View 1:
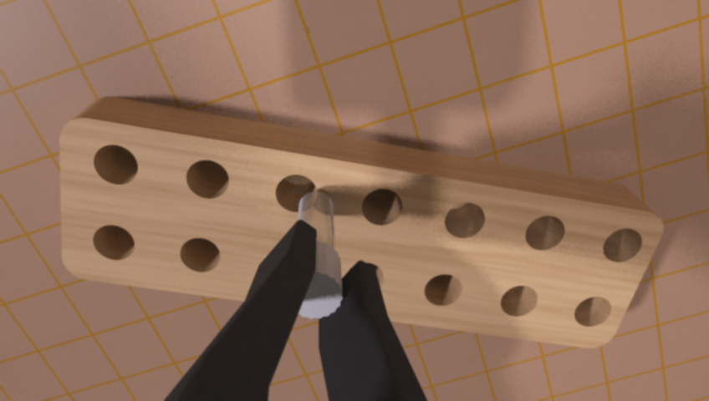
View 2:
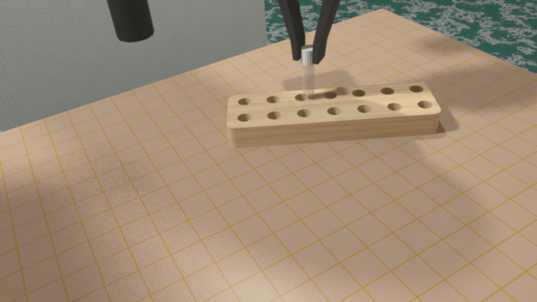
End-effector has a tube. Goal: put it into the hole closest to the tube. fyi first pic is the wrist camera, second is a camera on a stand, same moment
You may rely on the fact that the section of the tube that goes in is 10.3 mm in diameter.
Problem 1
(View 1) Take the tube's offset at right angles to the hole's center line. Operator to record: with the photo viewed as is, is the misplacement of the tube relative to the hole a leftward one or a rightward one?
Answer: Rightward
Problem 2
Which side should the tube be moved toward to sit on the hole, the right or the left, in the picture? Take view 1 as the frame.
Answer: left
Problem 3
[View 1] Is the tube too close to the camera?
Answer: No.
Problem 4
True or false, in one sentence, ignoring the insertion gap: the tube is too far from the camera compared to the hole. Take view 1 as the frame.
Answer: True, it is too far from the camera.
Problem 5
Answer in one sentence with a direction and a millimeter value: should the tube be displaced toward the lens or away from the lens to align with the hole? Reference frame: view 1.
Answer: It should be displaced 2 mm toward the lens.
